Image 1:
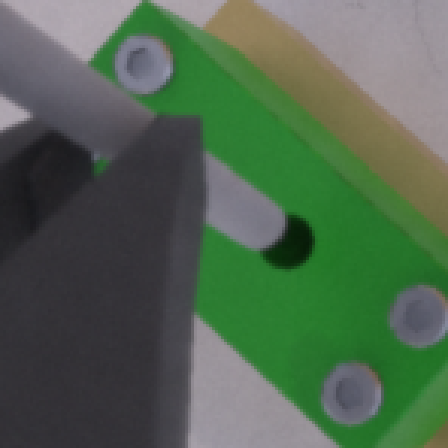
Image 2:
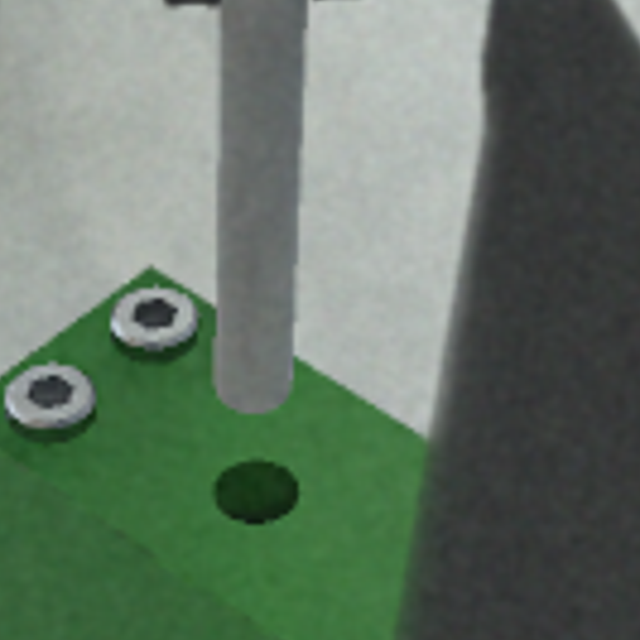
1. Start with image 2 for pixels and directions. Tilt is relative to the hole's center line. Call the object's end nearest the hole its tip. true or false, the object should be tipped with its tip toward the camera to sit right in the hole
true
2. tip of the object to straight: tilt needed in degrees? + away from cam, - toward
-7°
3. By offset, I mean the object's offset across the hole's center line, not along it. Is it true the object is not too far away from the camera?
Yes
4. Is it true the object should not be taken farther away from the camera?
No
